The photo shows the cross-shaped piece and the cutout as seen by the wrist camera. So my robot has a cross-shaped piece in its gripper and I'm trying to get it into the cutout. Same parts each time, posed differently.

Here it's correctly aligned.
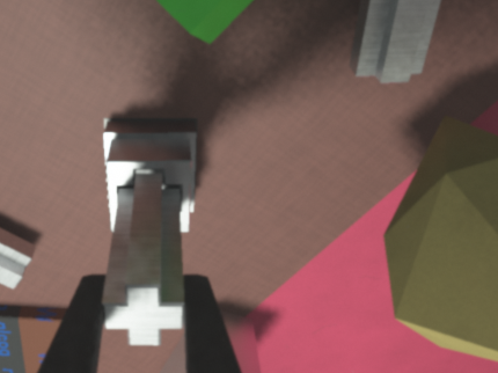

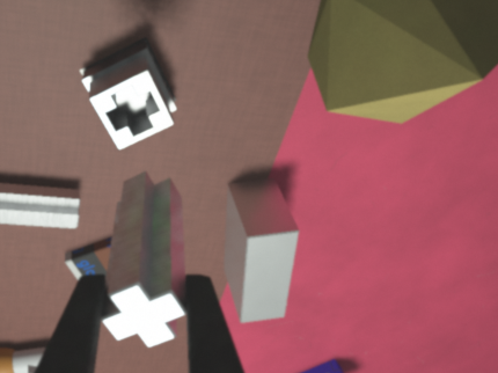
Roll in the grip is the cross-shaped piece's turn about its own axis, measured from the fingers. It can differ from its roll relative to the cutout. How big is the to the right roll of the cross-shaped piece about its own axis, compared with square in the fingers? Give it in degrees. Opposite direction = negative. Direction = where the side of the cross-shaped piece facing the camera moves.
-27.7

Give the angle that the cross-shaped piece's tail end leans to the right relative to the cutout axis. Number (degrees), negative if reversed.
-5.5

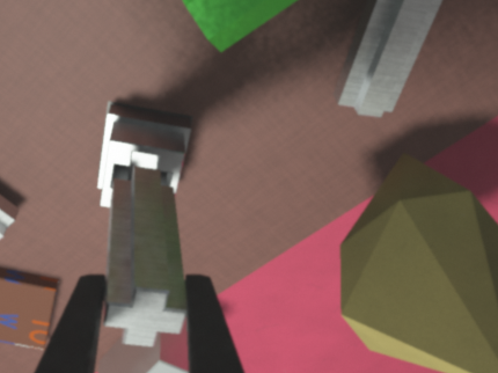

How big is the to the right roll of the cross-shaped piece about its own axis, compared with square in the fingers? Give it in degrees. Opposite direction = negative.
+11.2

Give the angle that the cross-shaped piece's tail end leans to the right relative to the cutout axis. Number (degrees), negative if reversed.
+3.1
